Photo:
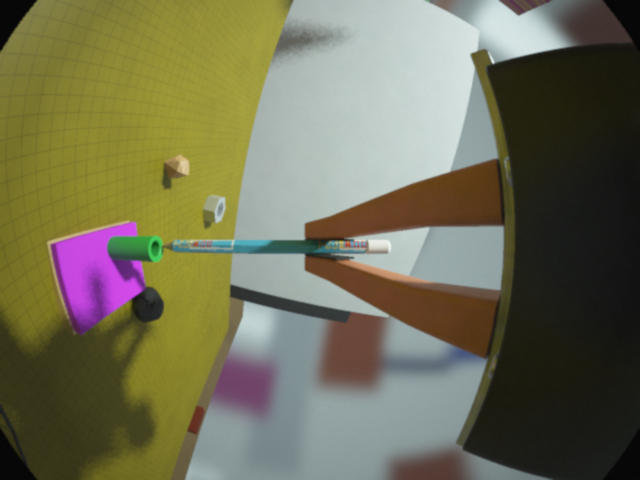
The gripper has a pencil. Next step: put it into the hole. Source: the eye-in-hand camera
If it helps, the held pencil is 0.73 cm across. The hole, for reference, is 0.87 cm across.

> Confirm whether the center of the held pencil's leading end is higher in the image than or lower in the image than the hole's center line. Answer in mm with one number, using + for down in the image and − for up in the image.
-1.7
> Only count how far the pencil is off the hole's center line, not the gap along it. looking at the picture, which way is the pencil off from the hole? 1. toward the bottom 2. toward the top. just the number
2
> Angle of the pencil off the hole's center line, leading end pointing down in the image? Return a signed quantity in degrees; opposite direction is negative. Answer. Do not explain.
0
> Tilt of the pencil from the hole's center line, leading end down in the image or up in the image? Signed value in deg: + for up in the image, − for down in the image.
0
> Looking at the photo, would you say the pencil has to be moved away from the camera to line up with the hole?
No
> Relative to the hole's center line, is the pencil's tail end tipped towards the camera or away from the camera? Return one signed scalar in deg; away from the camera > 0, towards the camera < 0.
0
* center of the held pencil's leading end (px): (162, 246)
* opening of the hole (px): (156, 248)
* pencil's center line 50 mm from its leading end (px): (240, 246)
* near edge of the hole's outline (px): (151, 248)
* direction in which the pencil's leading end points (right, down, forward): [-1.00, 0.00, -0.04]
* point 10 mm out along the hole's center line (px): (169, 249)
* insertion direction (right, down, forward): [-1.00, 0.00, -0.04]
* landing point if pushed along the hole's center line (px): (161, 246)
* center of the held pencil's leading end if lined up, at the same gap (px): (156, 248)
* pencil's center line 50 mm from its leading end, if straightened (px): (240, 246)
